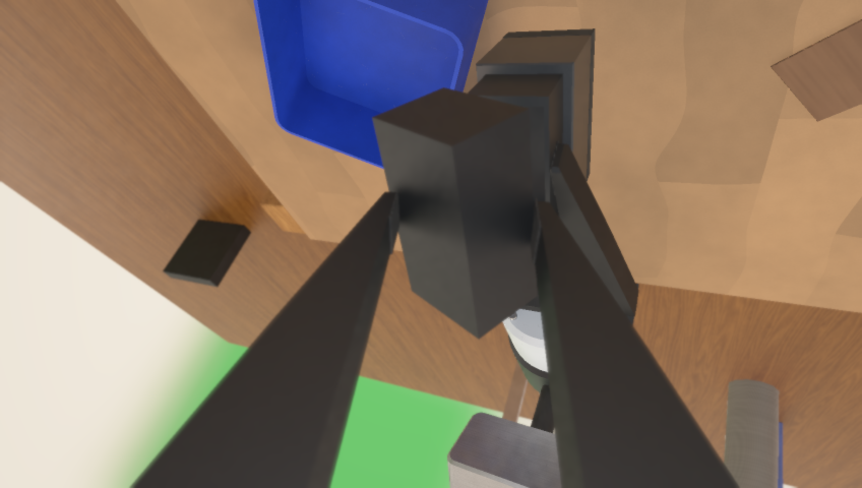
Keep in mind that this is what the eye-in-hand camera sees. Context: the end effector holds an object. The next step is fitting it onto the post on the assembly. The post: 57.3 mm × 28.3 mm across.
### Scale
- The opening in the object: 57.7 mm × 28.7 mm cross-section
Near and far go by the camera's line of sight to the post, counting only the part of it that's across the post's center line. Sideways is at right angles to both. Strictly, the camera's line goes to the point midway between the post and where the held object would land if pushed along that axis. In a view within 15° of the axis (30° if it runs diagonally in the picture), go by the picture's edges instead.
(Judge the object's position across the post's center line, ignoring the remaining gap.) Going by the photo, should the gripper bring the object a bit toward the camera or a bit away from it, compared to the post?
A bit away from the camera, 7.5 mm.
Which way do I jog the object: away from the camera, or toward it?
away
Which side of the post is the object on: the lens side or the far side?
the lens side
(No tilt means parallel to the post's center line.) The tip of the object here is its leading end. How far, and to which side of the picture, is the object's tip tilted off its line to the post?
23° to the right
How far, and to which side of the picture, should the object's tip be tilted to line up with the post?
23° to the left
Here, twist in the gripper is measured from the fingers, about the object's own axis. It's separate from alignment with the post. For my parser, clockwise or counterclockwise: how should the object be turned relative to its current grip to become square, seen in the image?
clockwise
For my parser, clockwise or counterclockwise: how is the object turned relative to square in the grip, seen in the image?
counterclockwise
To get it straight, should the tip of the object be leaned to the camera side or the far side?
Lean it 15° to the far side.
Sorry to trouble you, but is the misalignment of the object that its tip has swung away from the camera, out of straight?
No
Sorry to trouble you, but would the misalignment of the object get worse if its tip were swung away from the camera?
No
